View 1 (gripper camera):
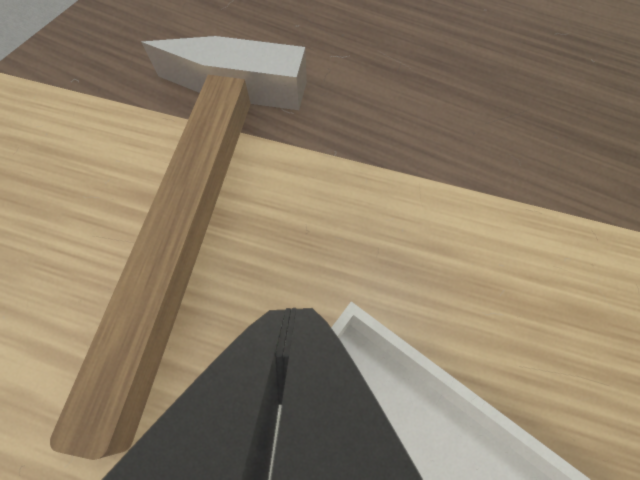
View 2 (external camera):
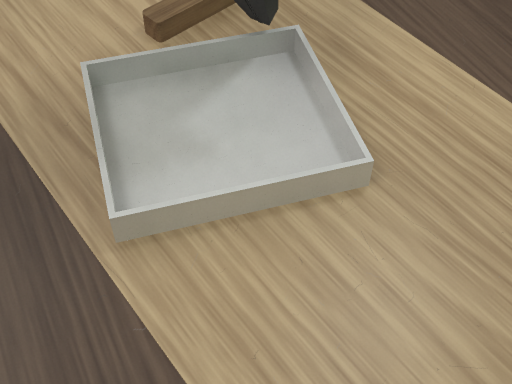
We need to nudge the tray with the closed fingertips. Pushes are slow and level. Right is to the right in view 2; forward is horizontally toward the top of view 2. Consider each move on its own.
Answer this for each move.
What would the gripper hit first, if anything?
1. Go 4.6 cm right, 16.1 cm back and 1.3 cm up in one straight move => Nothing
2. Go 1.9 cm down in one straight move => The tray
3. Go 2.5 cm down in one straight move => The tray
